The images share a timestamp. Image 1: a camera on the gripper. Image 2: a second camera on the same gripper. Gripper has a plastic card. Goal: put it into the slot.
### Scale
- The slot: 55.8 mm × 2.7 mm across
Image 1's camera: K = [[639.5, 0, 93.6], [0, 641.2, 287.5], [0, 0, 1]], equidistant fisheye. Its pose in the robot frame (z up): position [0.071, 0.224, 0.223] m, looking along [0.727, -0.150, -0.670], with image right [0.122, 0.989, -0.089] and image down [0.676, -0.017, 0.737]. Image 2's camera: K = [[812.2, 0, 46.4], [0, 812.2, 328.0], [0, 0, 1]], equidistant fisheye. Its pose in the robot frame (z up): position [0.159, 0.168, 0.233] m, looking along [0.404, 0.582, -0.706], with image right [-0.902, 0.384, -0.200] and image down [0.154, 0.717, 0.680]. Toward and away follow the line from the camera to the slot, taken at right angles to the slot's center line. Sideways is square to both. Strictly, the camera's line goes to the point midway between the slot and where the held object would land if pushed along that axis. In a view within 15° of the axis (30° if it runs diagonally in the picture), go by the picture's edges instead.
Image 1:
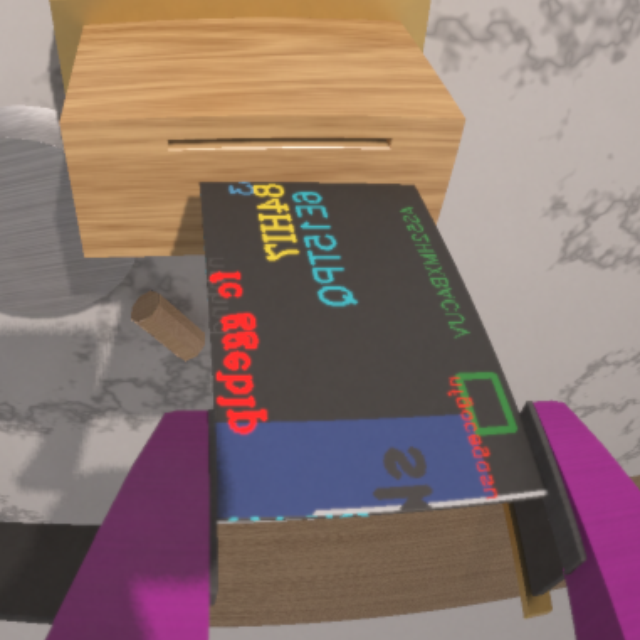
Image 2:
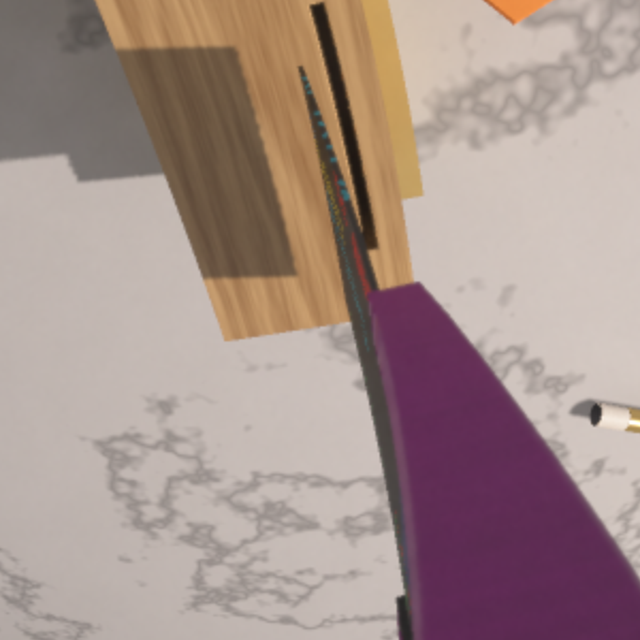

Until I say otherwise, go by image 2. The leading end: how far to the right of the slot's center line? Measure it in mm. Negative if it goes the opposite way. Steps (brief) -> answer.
Leading end at [327, 192], slot at [349, 137]
Gap along the axis ≈ 8.1 mm
Pushed straight in, it lands at [324, 170]
Its miss has a component of 29.6 px left
Scale that way ≈ 5.05 px/mm
Offset = 29.6 / 5.05 = 5.9 mm
Answer: -5.9
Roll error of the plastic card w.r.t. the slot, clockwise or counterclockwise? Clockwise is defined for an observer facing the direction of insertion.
Clockwise
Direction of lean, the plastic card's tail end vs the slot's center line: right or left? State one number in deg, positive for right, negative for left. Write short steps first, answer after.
Leading end at [327, 192]
50 mm back along its center line: [379, 385]
If it were straight, that would be at [348, 388]
The difference has a component of 31.6 px right
At about 6.88 px/mm, that's 31.6 / 6.88 = 4.6 mm
Its tail end leans asin(4.6 / 50) = 5° that way, so its leading end points left
Answer: +5
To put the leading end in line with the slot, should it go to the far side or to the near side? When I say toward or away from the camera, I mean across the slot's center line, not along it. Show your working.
Image 2: leading end at [327, 192], slot at [349, 137]
Image 1: leading end at [310, 183], slot at [282, 143]
Let g be the gap along the axis, d the offset away from image 2's camera, and s the offset to the right in image 2
s ≈ -5.9 mm
In image 2 it looks 9.6 mm out along the axis: 0.5 g + 0.86 d + 0.03 s = 9.6
In image 1 it looks 4.5 mm across the axis (right is positive): 0.95 d + 0.3 s = 4.5
Solving: g = 8.2 mm, d = 6.6 mm
Answer: Near side
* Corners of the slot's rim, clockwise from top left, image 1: [167, 140], [391, 139], [389, 148], [168, 149]
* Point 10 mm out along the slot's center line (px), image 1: [288, 167]
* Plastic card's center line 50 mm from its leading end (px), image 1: [356, 335]
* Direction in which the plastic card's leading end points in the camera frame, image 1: [0.09, -0.67, 0.74]
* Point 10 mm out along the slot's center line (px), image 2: [354, 164]
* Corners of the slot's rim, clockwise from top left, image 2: [308, 5], [323, 2], [378, 249], [365, 251]
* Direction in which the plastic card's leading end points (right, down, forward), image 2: [0.11, -0.67, 0.73]
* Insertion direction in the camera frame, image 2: [0.20, -0.68, 0.71]
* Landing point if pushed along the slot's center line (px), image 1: [305, 163]
